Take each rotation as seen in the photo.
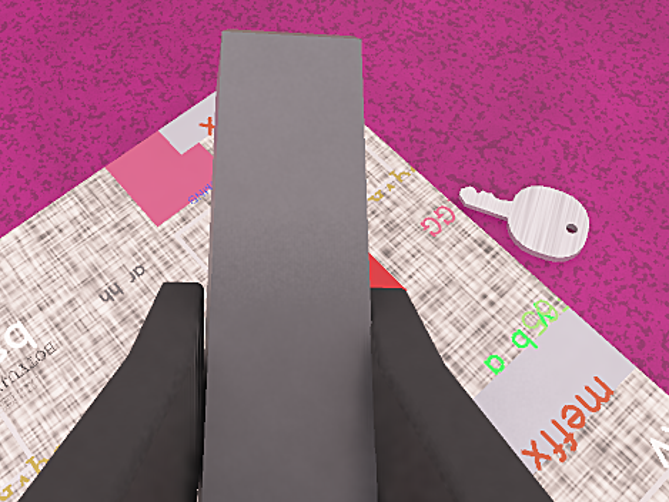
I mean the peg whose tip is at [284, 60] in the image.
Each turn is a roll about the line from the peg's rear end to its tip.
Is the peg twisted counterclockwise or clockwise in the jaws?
clockwise
